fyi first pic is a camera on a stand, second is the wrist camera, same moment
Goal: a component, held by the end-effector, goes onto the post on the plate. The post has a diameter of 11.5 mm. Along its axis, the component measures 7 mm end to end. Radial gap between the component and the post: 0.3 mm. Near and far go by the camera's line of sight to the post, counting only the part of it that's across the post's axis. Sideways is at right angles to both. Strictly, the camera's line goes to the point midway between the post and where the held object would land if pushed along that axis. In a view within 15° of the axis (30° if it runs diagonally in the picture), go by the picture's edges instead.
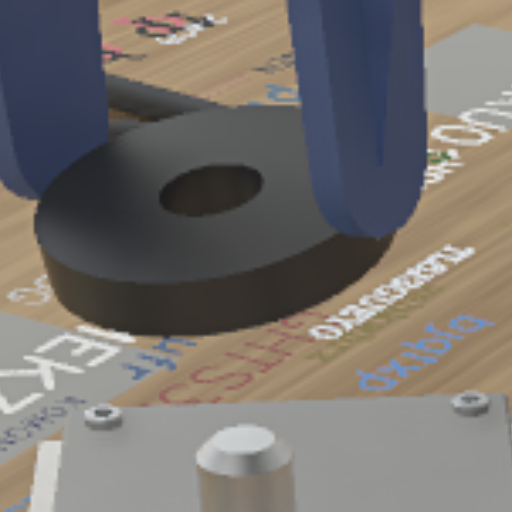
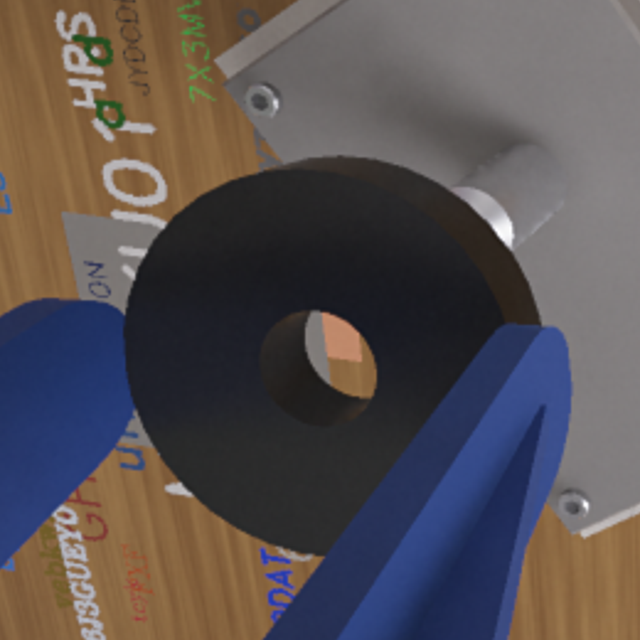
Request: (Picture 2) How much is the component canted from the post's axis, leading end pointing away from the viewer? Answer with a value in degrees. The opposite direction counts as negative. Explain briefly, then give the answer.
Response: Leading end at [359, 343]
10 mm back along its center line: [300, 380]
If it were straight, that would be at [297, 395]
The difference has a component of 12.2 px toward the viewer
At about 7.86 px/mm, that's 12.2 / 7.86 = 1.6 mm
Its back end leans asin(1.6 / 10) = 9° that way, so its leading end points away from the viewer
Answer: 9

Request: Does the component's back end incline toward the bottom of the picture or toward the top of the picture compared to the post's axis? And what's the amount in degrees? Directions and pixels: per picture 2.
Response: up, 5°

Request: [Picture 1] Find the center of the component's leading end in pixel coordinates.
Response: [224, 245]

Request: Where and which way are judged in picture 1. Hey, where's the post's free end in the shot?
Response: [243, 439]

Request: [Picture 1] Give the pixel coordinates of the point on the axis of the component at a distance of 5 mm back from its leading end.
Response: [215, 207]

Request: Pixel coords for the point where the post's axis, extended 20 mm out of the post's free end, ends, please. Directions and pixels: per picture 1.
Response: [231, 285]

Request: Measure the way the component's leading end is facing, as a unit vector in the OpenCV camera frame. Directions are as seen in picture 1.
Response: [0.09, 0.77, 0.63]

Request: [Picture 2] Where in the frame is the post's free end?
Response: [462, 234]

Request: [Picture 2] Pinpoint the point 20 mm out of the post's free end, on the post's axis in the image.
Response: [367, 310]

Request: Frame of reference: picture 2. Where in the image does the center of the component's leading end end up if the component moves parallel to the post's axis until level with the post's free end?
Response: [475, 247]

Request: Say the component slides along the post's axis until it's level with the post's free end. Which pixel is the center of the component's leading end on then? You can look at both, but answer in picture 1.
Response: [239, 431]
